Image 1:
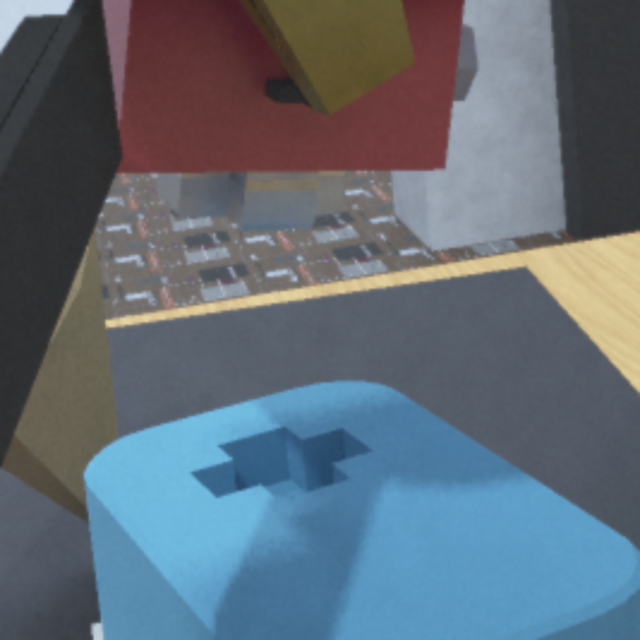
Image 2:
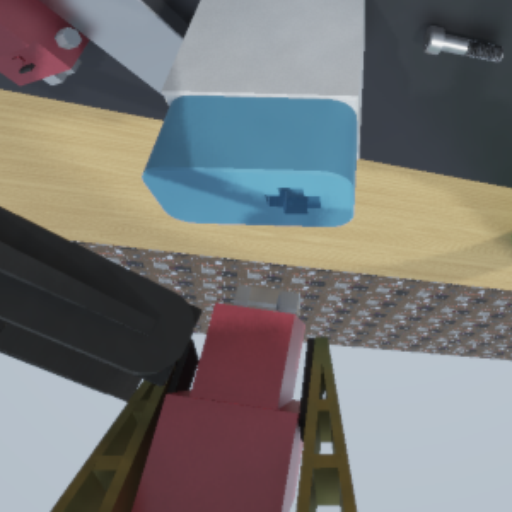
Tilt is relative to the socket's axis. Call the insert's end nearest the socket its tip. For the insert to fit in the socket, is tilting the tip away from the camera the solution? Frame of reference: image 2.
Yes
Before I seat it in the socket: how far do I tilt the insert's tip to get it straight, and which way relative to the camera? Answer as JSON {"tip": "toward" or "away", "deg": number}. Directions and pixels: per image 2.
{"tip": "away", "deg": 11}
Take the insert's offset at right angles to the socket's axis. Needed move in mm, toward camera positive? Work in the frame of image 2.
-1 mm
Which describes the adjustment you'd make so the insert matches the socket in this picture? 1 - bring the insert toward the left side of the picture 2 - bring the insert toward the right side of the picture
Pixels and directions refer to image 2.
2
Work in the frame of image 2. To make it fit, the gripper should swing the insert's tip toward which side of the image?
Left
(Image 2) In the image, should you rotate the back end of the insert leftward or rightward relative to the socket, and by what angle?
Rightward, 3°
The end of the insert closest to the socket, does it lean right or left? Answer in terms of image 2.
It leans right.
